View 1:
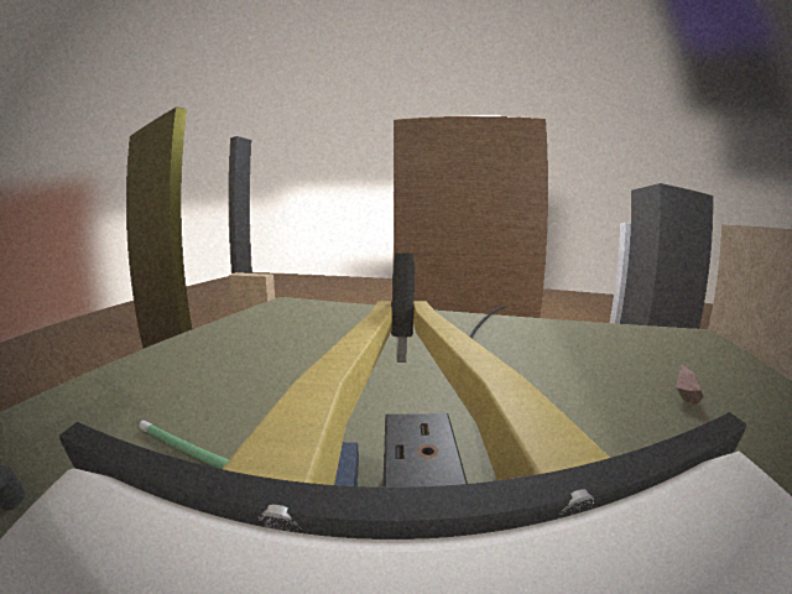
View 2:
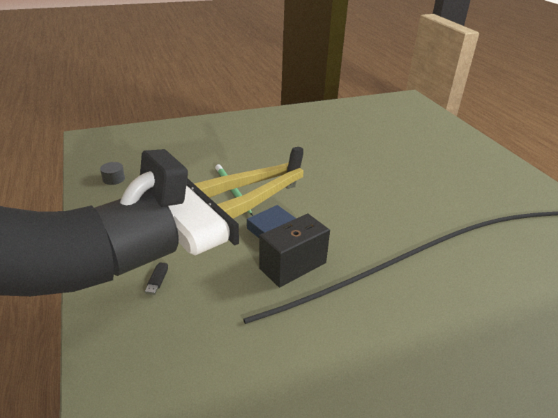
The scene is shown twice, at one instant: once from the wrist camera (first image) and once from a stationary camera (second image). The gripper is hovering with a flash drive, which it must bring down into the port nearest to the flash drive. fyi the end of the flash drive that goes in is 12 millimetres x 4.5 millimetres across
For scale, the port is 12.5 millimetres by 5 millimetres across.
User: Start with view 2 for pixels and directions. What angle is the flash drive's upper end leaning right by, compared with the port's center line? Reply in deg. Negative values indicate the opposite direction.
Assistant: +7.4
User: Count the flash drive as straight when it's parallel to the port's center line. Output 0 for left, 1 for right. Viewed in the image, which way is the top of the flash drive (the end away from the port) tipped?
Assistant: 1
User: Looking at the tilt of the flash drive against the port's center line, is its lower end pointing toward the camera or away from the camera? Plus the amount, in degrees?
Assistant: Toward, 4.9 degrees
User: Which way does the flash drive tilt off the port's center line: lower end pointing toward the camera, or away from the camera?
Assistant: Toward
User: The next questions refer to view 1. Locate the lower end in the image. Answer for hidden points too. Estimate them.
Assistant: (401, 359)
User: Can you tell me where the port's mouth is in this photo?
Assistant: (399, 451)
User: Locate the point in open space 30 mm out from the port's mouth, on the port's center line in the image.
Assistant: (400, 408)
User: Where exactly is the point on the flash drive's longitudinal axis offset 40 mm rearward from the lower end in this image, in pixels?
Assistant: (403, 274)
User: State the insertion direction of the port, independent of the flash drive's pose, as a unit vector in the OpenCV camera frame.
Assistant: [-0.01, 0.97, 0.22]
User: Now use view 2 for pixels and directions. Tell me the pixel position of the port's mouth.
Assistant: (287, 226)
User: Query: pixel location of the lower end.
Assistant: (290, 187)
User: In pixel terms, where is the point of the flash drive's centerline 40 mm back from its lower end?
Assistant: (296, 156)
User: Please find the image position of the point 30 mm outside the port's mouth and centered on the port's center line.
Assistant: (288, 206)
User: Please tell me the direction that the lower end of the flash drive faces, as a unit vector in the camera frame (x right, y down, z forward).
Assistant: [-0.16, 0.84, 0.51]
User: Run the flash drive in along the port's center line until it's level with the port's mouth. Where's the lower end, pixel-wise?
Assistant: (288, 226)
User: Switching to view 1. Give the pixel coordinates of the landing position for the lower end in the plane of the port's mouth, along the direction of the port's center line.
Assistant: (399, 451)
